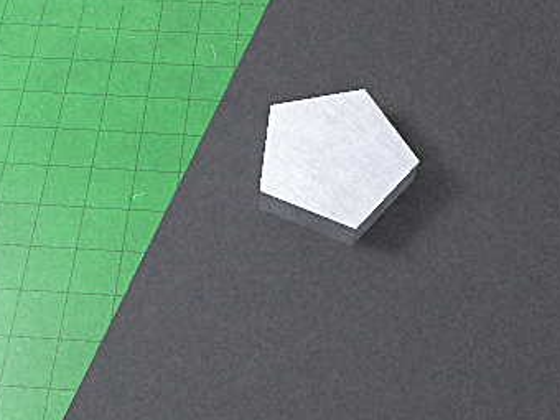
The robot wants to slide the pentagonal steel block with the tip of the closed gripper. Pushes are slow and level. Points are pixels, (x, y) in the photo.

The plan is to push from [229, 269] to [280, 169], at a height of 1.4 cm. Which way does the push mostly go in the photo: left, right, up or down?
up

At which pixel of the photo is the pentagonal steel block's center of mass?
[332, 163]

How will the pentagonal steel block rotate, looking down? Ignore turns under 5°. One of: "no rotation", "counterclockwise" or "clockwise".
clockwise
